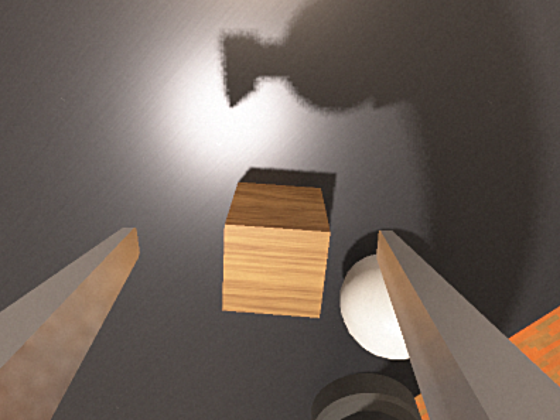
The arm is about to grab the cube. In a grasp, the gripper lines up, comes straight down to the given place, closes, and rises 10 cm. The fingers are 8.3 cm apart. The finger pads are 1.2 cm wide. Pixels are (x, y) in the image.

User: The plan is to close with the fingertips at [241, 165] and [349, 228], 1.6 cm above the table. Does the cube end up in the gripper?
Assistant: No.
